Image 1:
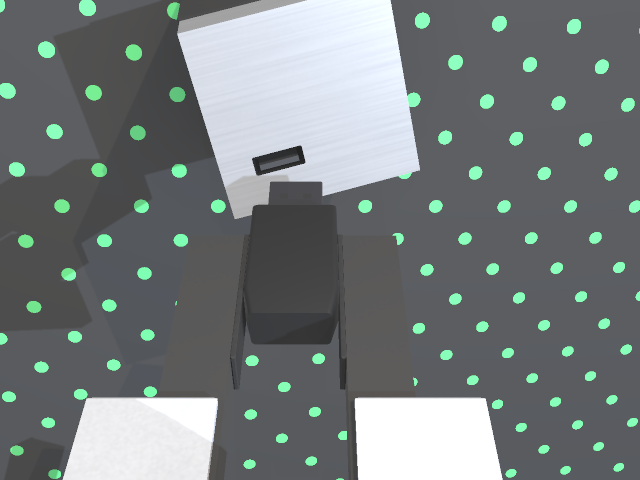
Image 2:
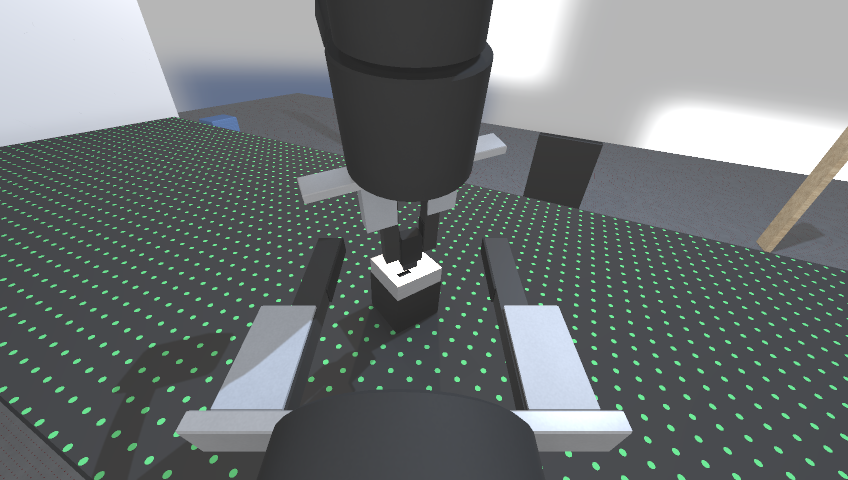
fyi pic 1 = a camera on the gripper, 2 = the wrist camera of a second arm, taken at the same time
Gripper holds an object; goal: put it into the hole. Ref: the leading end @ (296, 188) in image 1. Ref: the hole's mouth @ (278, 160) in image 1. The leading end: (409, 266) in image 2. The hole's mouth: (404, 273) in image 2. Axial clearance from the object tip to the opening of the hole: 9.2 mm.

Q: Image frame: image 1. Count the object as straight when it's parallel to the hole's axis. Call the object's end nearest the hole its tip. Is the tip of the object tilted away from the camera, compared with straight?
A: No

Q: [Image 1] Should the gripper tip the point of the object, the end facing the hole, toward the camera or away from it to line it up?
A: Away from it

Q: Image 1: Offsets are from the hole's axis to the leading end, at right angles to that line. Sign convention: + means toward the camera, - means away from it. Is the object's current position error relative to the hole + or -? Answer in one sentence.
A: The error is -.

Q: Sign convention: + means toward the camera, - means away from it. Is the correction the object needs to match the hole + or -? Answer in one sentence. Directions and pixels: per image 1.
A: The correction is +.

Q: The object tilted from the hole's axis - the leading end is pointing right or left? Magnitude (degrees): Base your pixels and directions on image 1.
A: Right, 11°

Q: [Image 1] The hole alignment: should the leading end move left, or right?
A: Left

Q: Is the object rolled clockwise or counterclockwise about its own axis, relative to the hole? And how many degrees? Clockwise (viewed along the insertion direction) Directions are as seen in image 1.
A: Clockwise, 12°
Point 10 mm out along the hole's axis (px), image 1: (282, 175)
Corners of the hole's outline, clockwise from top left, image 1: (251, 158), (301, 145), (305, 163), (256, 176)
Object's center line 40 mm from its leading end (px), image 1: (291, 314)
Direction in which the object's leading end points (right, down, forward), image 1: [0.00, -0.65, 0.76]
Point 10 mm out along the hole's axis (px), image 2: (404, 264)
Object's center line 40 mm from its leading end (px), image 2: (409, 236)
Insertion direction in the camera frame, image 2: [-0.06, 0.83, 0.56]
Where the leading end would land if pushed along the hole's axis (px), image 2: (409, 275)
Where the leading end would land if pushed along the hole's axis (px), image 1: (292, 174)

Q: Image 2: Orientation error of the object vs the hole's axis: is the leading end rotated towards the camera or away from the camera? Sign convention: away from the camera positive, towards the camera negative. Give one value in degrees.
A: +16

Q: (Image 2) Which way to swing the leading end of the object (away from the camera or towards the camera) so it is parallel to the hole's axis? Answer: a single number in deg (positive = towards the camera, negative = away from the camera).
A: +16
